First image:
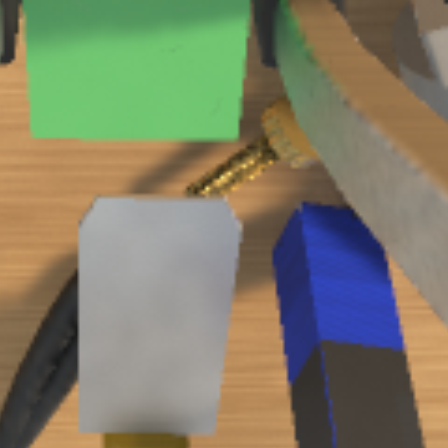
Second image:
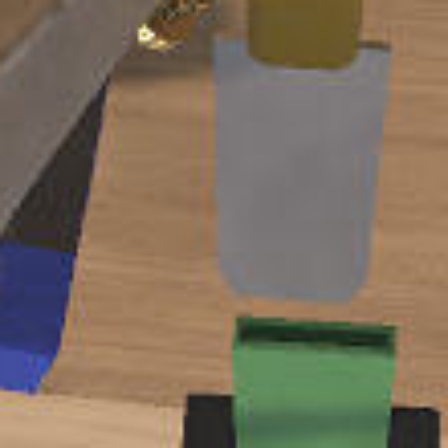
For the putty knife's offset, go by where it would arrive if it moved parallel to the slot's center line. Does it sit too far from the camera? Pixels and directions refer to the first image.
No.
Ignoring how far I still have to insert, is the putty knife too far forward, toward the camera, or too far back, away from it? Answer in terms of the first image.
It's too far forward.
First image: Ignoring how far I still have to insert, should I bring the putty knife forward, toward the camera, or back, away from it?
I should bring it back.
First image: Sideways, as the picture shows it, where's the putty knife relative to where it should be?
Too far right
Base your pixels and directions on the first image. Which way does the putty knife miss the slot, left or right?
right
